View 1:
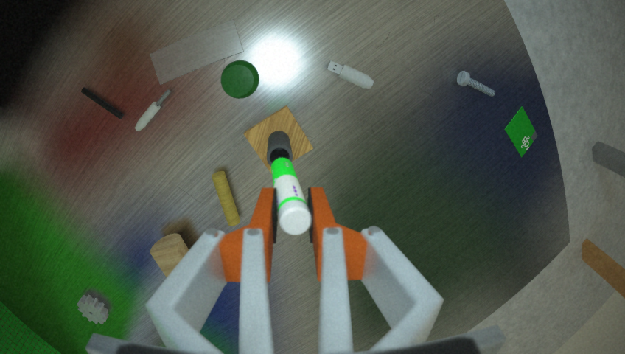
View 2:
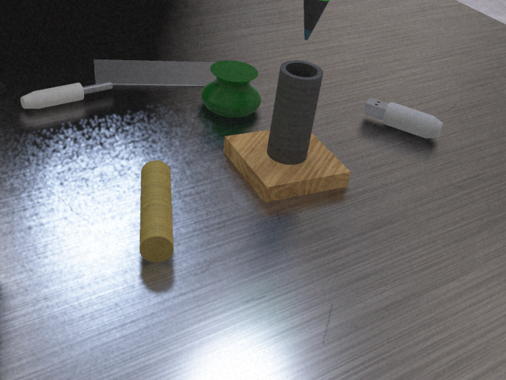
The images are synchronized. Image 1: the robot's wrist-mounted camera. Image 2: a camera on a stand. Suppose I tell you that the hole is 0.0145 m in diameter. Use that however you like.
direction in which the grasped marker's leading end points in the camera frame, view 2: [-0.19, 0.81, 0.56]
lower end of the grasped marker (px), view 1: (279, 157)
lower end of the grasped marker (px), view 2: (306, 39)
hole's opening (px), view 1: (279, 157)
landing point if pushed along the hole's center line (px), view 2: (301, 65)
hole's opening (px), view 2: (301, 69)

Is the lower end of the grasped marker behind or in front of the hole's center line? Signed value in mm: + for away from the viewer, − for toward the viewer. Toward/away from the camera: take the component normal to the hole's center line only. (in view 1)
-3.9
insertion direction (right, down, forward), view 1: [-0.12, -0.38, 0.92]
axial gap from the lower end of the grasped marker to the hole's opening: 12.7 mm
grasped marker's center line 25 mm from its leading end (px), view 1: (282, 170)
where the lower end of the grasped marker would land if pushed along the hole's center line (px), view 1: (279, 152)
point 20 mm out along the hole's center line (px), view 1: (280, 166)

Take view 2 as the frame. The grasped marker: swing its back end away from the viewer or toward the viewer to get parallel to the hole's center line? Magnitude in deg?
1° toward
